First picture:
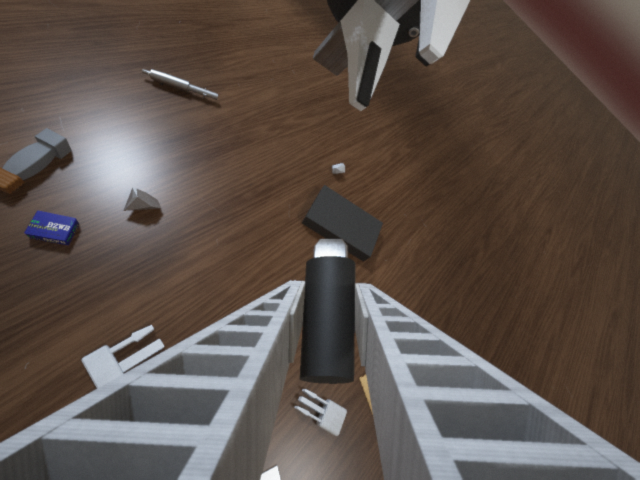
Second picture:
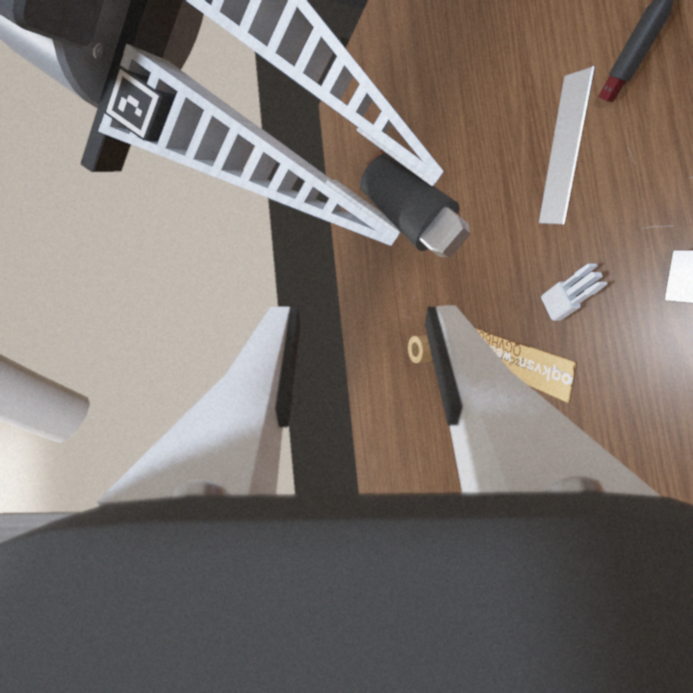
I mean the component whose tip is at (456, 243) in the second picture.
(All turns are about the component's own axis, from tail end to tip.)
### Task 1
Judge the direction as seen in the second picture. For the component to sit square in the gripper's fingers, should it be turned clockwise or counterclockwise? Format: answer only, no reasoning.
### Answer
Counterclockwise

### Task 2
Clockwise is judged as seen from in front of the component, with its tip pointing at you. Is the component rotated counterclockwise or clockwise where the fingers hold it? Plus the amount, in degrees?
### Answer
Clockwise, 5 degrees

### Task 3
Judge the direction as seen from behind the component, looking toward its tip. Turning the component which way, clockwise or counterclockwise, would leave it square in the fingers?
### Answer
Clockwise

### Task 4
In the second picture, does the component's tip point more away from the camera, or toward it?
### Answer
Toward
